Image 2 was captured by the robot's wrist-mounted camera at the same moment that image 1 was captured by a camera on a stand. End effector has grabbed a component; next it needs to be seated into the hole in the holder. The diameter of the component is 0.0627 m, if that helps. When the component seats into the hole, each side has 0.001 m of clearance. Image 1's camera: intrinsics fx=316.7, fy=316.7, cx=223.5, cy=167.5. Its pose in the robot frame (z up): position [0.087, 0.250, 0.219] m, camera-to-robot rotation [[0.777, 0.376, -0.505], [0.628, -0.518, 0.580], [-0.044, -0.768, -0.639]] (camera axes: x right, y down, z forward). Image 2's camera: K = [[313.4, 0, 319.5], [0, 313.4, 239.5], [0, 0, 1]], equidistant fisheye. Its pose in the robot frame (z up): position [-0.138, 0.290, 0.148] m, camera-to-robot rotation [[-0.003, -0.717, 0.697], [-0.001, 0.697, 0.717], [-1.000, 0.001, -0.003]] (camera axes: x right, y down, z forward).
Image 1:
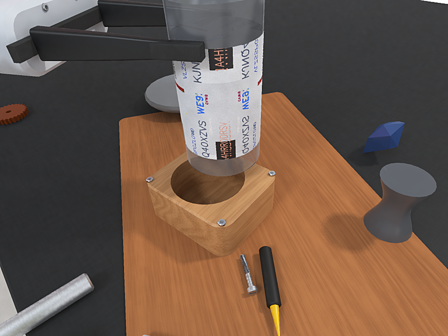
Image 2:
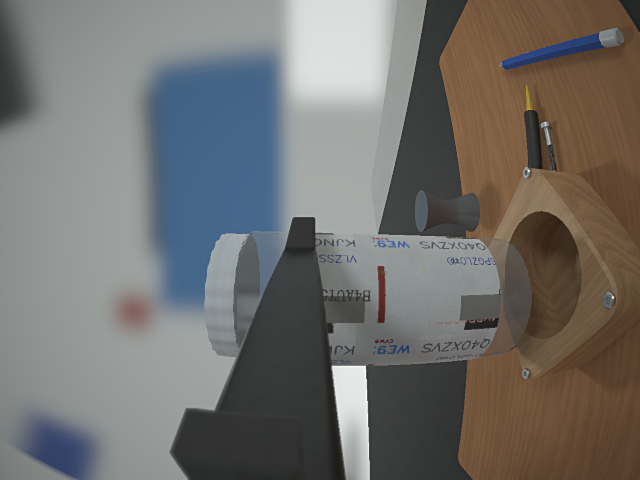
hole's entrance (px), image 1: [207, 177]
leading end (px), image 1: [223, 153]
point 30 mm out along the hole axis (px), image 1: [205, 149]
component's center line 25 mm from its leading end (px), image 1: [221, 129]
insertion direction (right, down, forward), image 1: [0.04, 0.77, 0.64]
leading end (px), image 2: [498, 297]
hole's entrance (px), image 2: [537, 275]
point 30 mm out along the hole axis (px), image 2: [490, 278]
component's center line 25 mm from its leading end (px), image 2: [458, 298]
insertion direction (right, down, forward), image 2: [1.00, 0.00, 0.00]
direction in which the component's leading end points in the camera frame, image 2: [1.00, 0.03, 0.01]
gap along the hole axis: 14 mm
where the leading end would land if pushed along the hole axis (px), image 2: [519, 295]
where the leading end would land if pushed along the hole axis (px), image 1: [224, 166]

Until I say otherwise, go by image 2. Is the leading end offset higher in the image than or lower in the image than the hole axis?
lower

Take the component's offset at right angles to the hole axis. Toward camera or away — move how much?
18 mm toward the camera.

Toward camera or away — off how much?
18 mm away from the camera.

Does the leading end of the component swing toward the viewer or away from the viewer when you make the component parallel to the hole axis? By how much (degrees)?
toward, 0.7 degrees

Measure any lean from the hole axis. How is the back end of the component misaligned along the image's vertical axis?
Tilted up

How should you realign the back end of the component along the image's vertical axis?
Tilt it down

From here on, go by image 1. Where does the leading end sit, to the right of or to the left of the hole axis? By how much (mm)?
right, 15 mm

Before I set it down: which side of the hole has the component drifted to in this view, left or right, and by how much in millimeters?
Right, 15 millimeters

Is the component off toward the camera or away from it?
away

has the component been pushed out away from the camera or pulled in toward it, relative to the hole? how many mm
pushed out away from the camera, 13 mm
